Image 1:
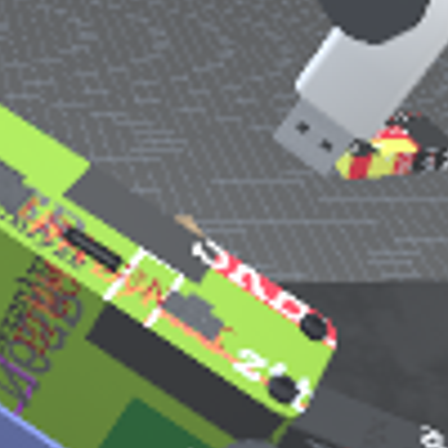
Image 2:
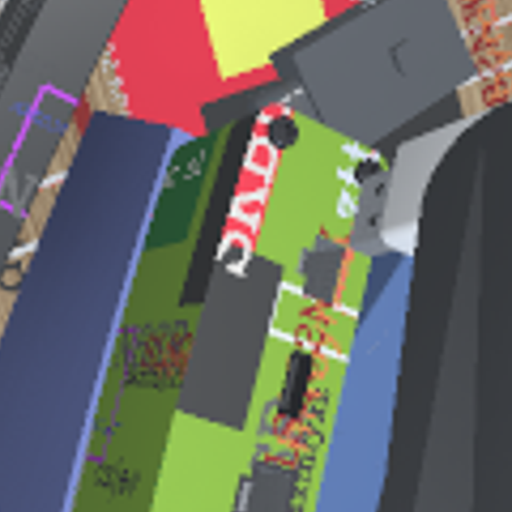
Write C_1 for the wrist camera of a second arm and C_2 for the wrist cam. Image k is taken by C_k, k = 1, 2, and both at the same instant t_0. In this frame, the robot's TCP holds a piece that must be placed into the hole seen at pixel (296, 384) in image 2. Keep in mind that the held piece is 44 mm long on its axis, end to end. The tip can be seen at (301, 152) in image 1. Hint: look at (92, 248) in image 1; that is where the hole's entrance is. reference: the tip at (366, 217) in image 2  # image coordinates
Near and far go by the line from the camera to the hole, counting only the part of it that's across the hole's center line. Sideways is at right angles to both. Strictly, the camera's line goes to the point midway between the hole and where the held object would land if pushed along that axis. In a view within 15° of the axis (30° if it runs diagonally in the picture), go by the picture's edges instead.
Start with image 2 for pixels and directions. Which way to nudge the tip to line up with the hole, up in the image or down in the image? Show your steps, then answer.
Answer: Tip at (366, 217), hole at (296, 384)
Gap along the axis ≈ 34.2 mm
Pushed straight in, it lands at (261, 241)
Its miss has a component of 146.0 px up in the image
Scale that way ≈ 5.43 px/mm
Offset = 146.0 / 5.43 = 26.9 mm
Answer: Down
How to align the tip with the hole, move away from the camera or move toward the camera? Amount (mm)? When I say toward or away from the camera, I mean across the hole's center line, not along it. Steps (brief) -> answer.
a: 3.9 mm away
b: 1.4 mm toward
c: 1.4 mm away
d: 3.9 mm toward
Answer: Image 2: tip at (366, 217), hole at (296, 384)
Image 1: tip at (301, 152), hole at (92, 248)
Let g be the gap along the axis, d the offset away from image 2's camera, and s the offset downward in image 2
s ≈ -26.9 mm
In image 2 it looks 10.9 mm out along the axis: 0.51 g + 0.85 d + 0.12 s = 10.9
In image 1 it looks 33.5 mm out along the axis: 0.77 g - 0.61 d - 0.18 s = 33.5
Solving: g = 34.2 mm, d = -3.9 mm
Answer: a
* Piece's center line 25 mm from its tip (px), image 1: (376, 53)
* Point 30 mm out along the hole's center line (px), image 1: (156, 133)
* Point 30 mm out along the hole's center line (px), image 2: (390, 384)
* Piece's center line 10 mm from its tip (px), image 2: (404, 205)
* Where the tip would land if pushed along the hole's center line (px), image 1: (220, 277)
